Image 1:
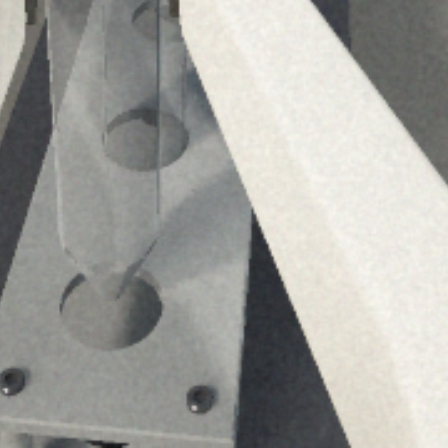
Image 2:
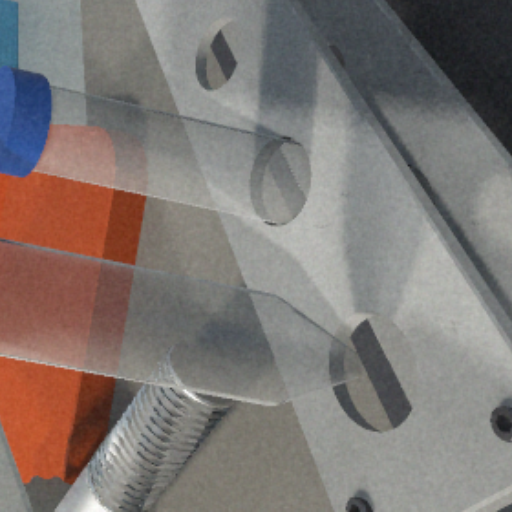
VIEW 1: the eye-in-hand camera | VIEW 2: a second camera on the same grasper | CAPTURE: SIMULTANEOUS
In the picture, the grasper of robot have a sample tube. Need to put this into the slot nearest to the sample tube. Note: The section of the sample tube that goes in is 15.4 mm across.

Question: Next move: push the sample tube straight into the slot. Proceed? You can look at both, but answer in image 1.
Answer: Yes. It's lined up and straight, so guide it straight in.
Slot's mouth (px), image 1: (112, 303)
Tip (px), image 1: (111, 290)
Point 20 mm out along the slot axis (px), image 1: (109, 213)
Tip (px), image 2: (352, 364)
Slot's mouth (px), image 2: (370, 369)
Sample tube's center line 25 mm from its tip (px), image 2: (196, 334)
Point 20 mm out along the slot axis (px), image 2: (246, 345)
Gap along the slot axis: 3 mm
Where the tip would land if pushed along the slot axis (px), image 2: (368, 367)
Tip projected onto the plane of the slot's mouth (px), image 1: (111, 301)

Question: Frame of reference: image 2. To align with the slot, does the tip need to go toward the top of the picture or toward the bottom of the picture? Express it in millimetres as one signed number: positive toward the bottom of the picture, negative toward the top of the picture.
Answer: 0

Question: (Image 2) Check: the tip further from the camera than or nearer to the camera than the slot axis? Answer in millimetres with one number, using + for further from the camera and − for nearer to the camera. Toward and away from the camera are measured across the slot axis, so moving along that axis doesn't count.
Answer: 0

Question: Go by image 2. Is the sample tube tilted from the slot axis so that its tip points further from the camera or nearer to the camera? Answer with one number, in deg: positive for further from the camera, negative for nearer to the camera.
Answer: 0
